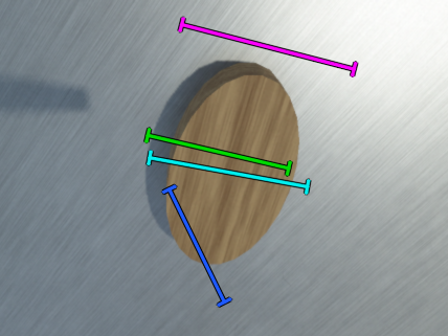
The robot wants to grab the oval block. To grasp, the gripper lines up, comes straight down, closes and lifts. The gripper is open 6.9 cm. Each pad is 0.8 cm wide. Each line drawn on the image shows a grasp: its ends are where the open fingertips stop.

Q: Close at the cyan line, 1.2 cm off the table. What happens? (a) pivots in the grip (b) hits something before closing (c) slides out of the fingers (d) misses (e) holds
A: e
